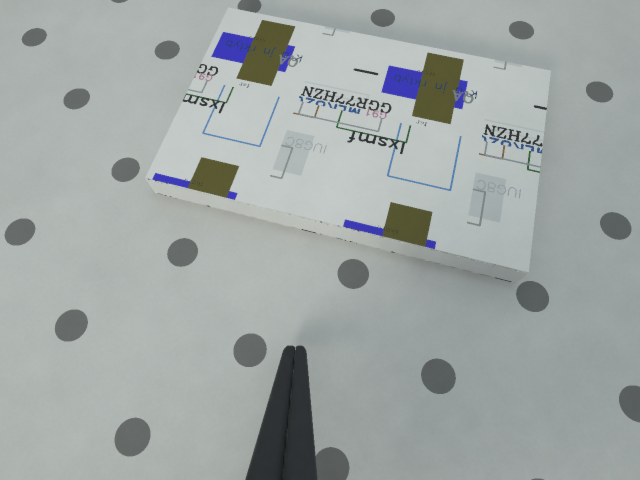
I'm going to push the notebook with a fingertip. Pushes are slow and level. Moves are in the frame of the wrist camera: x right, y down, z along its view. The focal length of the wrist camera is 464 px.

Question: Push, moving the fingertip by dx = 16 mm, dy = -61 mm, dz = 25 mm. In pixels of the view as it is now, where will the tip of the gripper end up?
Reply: (342, 166)

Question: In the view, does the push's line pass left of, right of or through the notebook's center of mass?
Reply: Through it

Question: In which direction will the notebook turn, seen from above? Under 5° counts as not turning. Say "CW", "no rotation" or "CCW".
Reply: no rotation

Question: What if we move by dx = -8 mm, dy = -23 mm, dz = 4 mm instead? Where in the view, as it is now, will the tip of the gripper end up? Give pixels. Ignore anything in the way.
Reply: (270, 274)
